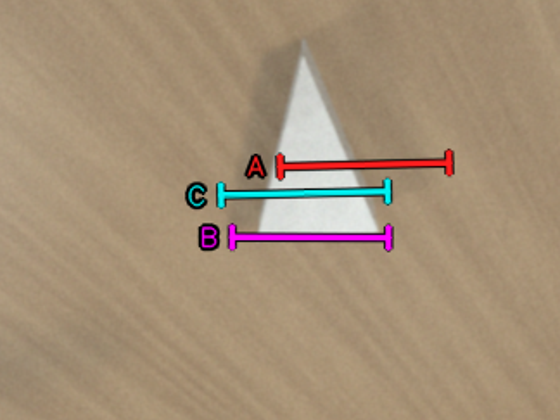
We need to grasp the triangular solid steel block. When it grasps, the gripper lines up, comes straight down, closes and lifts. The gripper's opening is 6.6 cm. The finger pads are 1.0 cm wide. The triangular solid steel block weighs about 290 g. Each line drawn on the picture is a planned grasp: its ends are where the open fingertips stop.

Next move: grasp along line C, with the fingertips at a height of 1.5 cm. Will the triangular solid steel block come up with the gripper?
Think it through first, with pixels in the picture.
Open fingertips: (221, 195) and (387, 191)
Way in: clear.
The fingers overlap it by 0.8 cm from their tips.
Width at the pads: 4.0 cm
Once gripped, the pads press on it about 20° from head-on.
Weight: about 290 g
Center of mass: (313, 171), 0.7 cm horizontally from the middle of where it's gripped
The pads can hold that.
Answer: Yes.
